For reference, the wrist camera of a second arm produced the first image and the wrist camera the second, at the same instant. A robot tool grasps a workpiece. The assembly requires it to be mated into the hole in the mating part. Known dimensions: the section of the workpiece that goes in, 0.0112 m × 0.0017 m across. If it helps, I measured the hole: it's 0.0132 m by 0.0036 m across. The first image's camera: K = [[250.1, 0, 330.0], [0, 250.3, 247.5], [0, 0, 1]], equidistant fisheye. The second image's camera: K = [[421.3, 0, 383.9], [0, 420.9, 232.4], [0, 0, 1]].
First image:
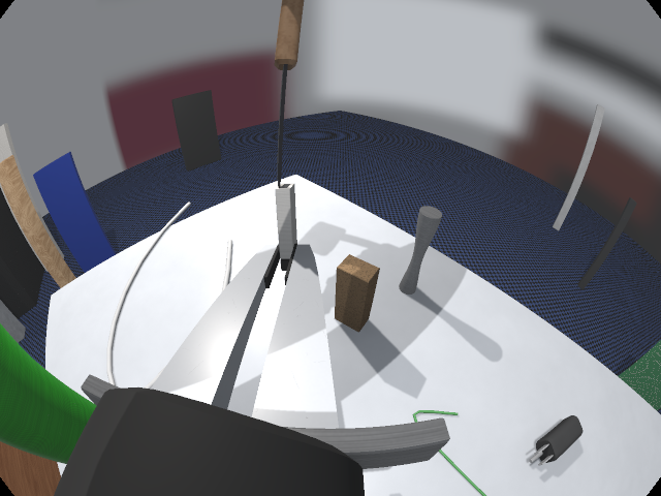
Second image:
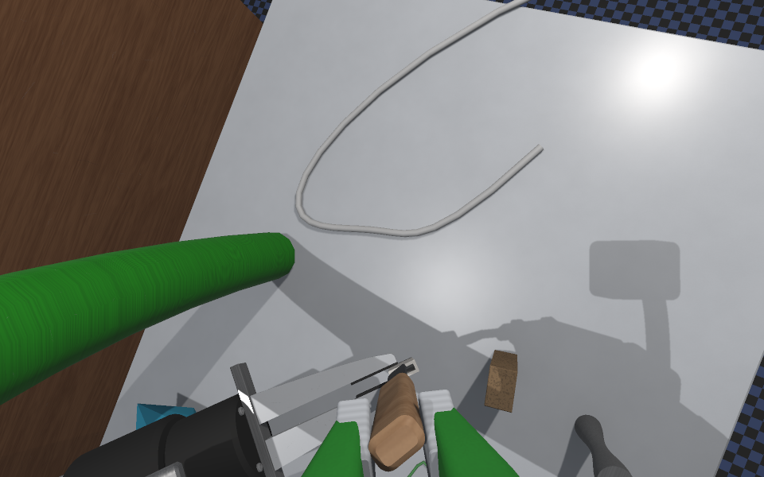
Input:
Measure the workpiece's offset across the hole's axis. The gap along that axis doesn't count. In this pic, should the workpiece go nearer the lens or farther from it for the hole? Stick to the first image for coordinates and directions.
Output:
Farther

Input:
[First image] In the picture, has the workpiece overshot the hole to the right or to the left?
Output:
It has overshot to the left.

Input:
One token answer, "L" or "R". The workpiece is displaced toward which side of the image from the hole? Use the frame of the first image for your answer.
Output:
L

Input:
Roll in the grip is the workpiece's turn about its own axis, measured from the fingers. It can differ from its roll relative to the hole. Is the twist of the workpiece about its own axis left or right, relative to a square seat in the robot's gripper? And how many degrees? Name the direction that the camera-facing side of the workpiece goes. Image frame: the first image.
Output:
Right, 31°

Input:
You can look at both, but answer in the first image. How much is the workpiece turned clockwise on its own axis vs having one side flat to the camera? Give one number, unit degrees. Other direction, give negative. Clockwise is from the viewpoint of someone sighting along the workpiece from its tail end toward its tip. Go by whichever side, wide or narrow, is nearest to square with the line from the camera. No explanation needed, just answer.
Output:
-2

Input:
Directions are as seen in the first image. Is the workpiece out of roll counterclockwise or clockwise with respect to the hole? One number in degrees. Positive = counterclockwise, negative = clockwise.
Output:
14

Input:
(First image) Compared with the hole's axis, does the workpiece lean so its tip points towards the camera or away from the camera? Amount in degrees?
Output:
Away, 3°

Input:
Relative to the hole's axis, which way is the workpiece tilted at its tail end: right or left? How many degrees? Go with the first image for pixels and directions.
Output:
Right, 4°

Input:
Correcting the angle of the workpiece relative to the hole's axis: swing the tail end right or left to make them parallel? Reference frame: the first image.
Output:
Left
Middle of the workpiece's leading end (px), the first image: [278, 186]
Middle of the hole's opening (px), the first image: [285, 185]
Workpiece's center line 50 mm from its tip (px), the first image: [284, 80]
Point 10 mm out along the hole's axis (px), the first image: [284, 165]
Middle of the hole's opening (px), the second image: [403, 371]
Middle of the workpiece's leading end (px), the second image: [397, 369]
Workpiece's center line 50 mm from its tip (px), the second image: [396, 385]
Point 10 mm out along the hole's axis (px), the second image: [404, 372]
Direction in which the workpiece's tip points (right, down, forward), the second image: [0.03, 0.17, 0.99]
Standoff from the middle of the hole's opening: 0.000 m
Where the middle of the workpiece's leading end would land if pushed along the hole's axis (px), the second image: [397, 369]
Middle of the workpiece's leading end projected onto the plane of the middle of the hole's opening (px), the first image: [278, 187]
